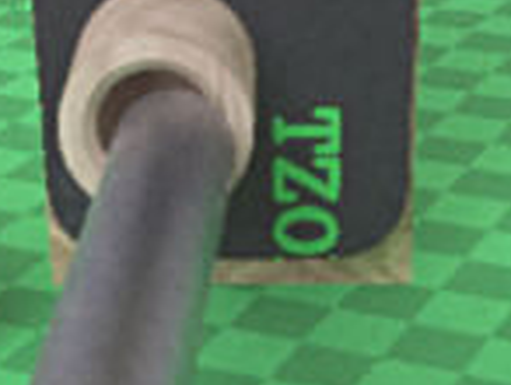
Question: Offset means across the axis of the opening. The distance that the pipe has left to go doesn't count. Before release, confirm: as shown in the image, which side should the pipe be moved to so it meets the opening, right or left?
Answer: Left
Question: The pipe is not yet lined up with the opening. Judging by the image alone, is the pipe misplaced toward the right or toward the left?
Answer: Toward the right
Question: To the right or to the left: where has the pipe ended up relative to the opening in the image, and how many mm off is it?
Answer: To the right, 3 mm
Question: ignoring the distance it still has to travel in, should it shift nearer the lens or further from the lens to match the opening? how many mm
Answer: nearer the lens, 1 mm
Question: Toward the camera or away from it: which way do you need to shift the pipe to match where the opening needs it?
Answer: Toward
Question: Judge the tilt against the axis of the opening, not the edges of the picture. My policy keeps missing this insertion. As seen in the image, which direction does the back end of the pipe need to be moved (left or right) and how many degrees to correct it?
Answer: Right, 3 degrees
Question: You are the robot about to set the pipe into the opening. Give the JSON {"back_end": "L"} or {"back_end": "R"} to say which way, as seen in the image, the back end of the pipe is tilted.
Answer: {"back_end": "L"}
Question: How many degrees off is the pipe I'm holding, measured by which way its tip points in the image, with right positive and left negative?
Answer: 3°
